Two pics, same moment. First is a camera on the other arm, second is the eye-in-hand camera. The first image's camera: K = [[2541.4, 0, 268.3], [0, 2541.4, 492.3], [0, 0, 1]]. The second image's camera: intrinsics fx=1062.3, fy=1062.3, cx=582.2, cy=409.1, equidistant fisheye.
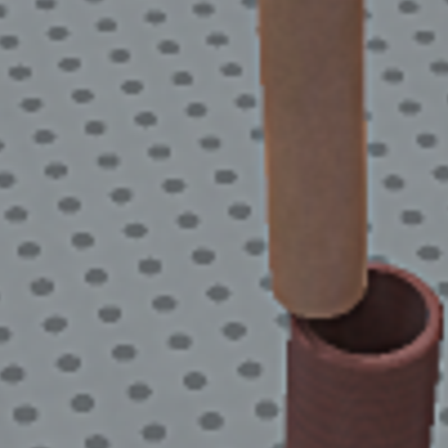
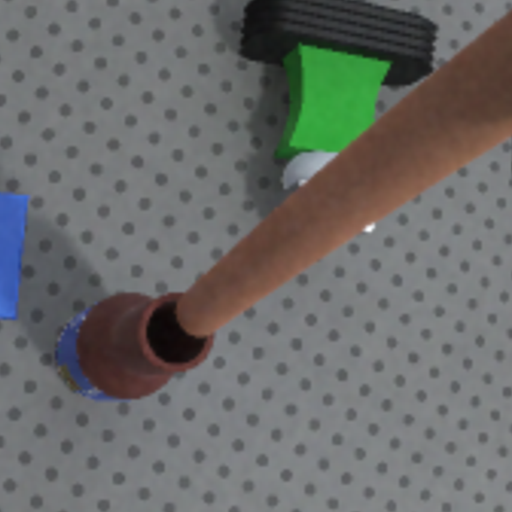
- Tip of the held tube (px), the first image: [318, 282]
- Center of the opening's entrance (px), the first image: [366, 311]
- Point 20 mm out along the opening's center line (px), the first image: [379, 146]
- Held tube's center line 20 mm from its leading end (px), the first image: [314, 126]
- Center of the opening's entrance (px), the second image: [177, 332]
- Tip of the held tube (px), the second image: [199, 312]
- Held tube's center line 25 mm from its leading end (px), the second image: [235, 283]
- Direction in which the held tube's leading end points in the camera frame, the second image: [-0.55, 0.10, 0.83]
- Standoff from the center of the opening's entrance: 4 mm
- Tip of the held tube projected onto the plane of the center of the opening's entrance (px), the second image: [194, 313]
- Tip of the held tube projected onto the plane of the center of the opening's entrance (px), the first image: [316, 313]
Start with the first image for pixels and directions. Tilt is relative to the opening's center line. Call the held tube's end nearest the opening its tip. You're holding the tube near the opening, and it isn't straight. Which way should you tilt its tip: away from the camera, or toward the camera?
toward
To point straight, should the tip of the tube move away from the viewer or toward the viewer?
toward
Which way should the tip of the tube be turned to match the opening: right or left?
Left
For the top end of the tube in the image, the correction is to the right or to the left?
right
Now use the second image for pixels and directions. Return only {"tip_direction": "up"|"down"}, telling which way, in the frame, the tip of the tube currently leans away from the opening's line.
{"tip_direction": "down"}
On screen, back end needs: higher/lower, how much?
Lower, 6°
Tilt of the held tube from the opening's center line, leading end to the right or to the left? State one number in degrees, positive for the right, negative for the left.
1
